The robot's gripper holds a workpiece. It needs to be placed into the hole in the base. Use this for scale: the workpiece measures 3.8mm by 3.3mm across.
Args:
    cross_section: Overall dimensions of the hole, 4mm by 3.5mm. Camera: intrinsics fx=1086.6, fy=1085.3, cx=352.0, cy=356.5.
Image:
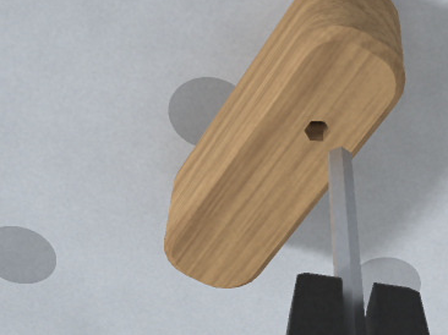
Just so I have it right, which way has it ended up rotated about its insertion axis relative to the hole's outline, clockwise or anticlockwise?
Anticlockwise

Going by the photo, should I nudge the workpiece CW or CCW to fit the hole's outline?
Nudge it 23.2° CW.

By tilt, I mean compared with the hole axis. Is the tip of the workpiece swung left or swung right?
It's swung left.

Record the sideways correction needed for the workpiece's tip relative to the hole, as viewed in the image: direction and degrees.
Right, 1.9°

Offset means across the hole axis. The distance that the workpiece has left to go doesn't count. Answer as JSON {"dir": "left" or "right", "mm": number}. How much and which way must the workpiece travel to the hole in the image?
{"dir": "left", "mm": 3.2}

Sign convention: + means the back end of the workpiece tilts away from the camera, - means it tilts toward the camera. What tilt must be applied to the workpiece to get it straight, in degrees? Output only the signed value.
-2.3

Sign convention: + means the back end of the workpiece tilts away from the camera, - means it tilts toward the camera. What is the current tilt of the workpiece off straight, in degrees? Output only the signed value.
+2.3

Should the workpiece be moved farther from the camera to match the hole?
No

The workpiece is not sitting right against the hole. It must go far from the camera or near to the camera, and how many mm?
Near to the camera, by 0.6 mm.
